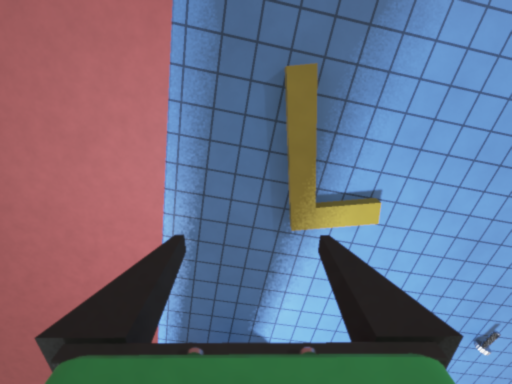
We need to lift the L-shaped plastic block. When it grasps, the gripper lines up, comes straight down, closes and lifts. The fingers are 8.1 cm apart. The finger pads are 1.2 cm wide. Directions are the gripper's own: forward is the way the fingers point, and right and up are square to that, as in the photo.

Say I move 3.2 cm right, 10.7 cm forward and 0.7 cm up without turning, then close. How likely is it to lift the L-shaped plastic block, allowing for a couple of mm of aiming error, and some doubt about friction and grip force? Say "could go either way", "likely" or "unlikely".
likely

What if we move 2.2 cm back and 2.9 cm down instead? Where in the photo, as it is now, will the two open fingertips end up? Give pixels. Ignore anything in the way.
(180, 308) and (323, 308)
